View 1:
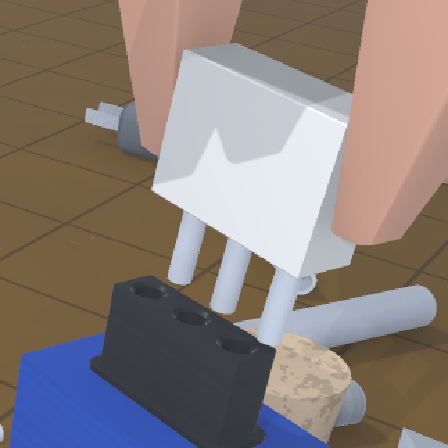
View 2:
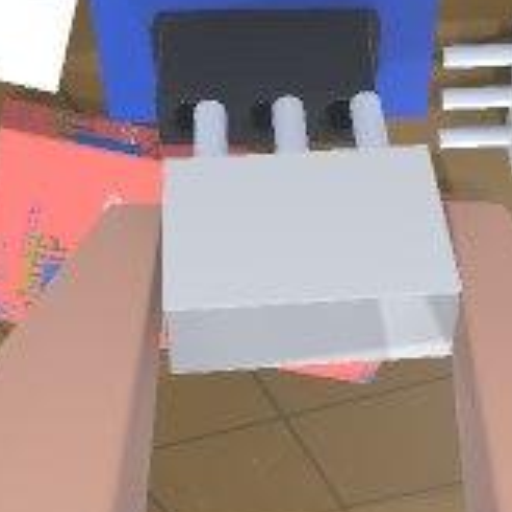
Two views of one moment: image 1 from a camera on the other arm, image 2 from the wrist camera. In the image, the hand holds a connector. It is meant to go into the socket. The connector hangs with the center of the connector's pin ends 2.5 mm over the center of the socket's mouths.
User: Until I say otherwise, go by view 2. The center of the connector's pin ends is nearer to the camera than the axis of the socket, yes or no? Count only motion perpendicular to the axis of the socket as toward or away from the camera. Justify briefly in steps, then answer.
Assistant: View 2: leading end at [287, 108], socket at [266, 118]
View 1: leading end at [222, 307], socket at [191, 315]
Let g be the gap along the axis, d the offset away from view 2's camera, and s the offset to the right in view 2
s ≈ 3.3 mm
In view 2 it looks -1.6 mm out along the axis: 0.64 g + 0.77 d - 0.01 s = -1.6
In view 1 it looks 2.6 mm out along the axis: 0.9 g - 0.33 d - 0.29 s = 2.6
Solving: g = 2.5 mm, d = -4.1 mm
So: yes
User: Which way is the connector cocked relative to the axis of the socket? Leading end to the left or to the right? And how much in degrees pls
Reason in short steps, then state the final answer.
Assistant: Leading end at [287, 108]
30 mm back along its center line: [303, 249]
If it were straight, that would be at [290, 249]
The difference has a component of 13.0 px to the right
At about 7.36 px/mm, that's 13.0 / 7.36 = 1.8 mm
Its rear end leans asin(1.8 / 30) = 3° that way, so its leading end points to the left
So: 3° left
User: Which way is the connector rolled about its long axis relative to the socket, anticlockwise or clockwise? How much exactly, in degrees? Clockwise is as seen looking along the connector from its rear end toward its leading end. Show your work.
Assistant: Across its leading end, its midline runs from [195, 113] to [378, 103]
Matched to the socket, that would run from [195, 113] to [378, 103]
So it's rolled about 0°
So: 0°
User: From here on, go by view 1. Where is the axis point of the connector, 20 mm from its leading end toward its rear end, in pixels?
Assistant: [249, 212]
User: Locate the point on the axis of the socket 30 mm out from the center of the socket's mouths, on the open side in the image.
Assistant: [223, 167]
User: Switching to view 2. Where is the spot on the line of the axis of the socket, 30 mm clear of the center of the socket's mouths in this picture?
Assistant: [266, 257]
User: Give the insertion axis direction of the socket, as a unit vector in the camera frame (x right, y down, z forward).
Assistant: [-0.02, -0.71, 0.71]
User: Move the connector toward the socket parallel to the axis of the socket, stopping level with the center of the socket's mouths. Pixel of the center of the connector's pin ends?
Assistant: [287, 97]
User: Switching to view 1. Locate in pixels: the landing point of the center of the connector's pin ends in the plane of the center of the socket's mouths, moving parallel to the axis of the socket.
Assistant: [219, 319]
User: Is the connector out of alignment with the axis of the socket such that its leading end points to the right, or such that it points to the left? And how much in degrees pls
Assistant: 2° left
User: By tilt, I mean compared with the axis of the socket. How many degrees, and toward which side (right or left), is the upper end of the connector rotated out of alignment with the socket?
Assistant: 2° to the right
